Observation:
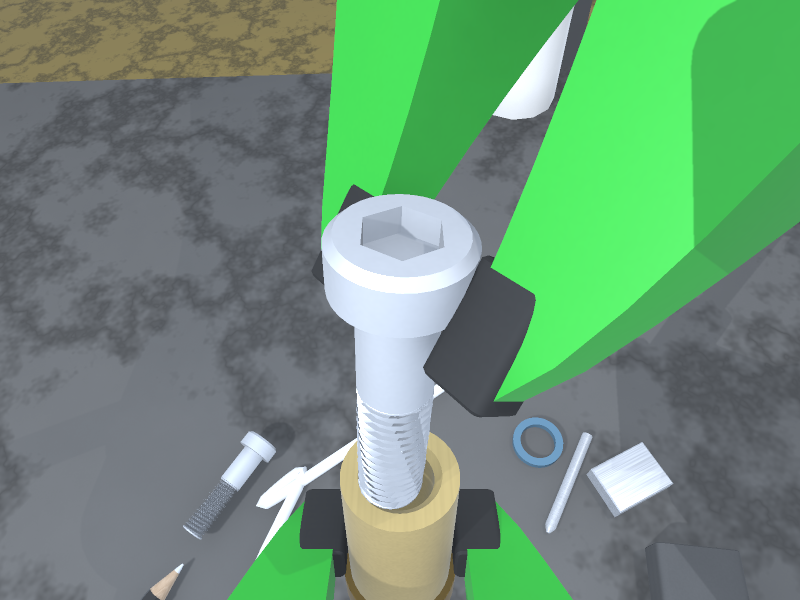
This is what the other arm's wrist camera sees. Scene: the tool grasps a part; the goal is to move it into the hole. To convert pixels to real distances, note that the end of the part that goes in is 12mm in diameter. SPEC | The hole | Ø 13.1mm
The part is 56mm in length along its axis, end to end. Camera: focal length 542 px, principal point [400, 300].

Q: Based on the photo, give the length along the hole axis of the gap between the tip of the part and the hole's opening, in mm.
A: 0.5 mm
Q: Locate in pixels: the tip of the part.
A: [390, 480]
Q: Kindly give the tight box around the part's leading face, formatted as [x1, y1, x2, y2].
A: [359, 452, 421, 509]
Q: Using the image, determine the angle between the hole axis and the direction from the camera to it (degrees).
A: 33°
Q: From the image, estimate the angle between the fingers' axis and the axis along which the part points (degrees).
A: 36°
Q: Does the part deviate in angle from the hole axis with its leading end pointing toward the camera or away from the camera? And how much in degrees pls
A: away, 3°
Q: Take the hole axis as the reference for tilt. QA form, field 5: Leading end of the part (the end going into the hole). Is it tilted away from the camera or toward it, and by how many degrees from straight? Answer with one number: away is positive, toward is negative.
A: 3°
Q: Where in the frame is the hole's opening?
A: [400, 473]
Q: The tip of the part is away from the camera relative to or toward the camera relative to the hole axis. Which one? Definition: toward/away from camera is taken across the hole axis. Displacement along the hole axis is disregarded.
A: toward
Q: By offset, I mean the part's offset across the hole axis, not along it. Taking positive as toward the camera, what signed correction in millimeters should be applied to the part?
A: -1.6 mm
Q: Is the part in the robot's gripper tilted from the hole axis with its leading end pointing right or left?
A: left
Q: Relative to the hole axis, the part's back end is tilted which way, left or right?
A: right
